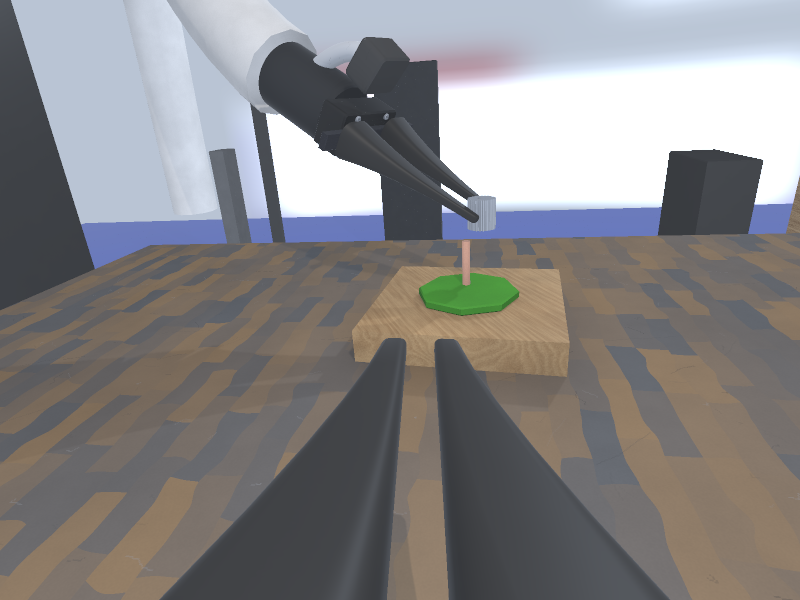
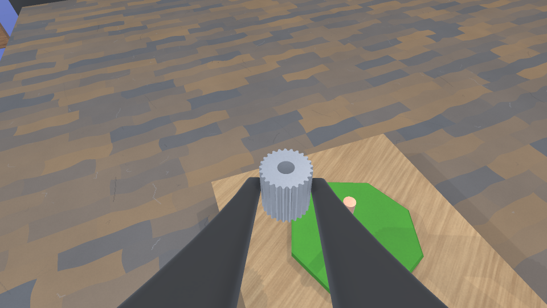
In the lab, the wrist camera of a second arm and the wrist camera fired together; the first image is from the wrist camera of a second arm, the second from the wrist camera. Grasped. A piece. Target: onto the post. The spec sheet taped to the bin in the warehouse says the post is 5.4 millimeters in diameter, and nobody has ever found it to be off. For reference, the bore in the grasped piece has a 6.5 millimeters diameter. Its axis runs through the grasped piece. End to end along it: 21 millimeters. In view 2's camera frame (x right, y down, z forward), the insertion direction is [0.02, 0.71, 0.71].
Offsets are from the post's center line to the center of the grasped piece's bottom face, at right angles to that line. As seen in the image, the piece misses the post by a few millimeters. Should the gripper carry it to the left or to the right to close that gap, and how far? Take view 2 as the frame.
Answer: To the right, 26.5 mm
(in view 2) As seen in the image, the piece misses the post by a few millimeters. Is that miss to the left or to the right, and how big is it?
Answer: To the left, 26.5 mm
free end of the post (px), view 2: (349, 201)
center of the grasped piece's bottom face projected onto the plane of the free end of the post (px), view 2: (285, 205)
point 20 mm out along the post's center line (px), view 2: (358, 170)
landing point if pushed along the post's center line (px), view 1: (481, 231)
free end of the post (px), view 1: (465, 241)
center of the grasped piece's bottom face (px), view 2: (285, 201)
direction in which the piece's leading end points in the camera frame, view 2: [0.02, 0.71, 0.71]
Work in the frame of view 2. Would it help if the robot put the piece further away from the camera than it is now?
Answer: Yes
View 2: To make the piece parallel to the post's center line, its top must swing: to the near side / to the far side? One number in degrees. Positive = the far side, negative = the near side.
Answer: 0
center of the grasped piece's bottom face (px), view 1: (481, 228)
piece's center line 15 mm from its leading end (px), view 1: (481, 207)
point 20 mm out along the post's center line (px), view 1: (465, 211)
